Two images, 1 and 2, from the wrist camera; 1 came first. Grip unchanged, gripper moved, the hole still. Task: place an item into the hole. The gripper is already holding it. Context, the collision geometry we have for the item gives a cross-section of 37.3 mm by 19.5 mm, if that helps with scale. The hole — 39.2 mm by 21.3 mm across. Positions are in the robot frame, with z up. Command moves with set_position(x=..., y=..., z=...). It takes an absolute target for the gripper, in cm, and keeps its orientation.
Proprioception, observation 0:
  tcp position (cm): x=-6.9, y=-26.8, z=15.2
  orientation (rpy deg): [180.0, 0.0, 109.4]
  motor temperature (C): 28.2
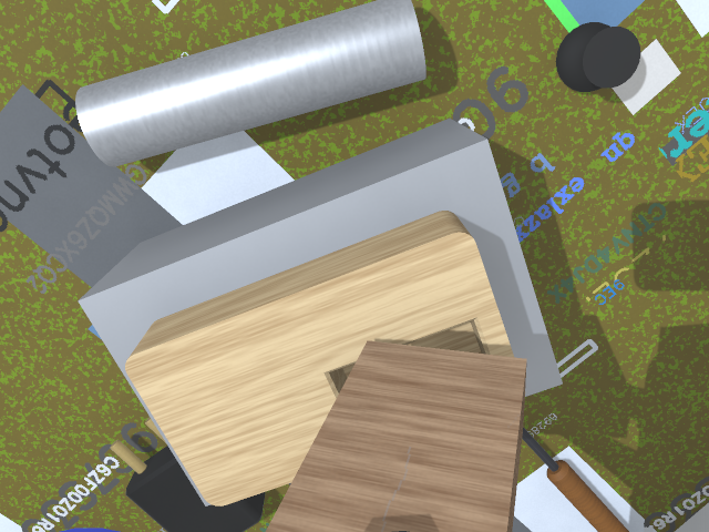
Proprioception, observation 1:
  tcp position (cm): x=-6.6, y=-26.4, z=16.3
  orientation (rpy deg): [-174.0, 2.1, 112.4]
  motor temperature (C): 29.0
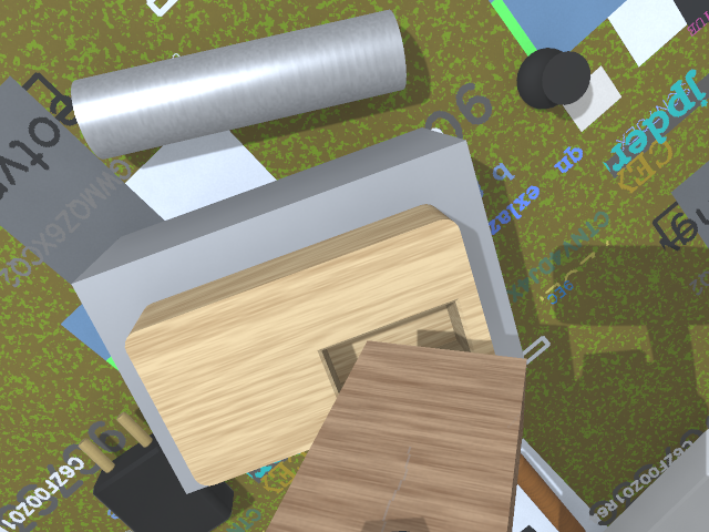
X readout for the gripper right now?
-6.6
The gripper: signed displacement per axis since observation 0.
x=0.3, y=0.4, z=1.1
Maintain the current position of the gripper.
set_position(x=-6.6, y=-26.4, z=16.3)
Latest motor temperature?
29.0 C
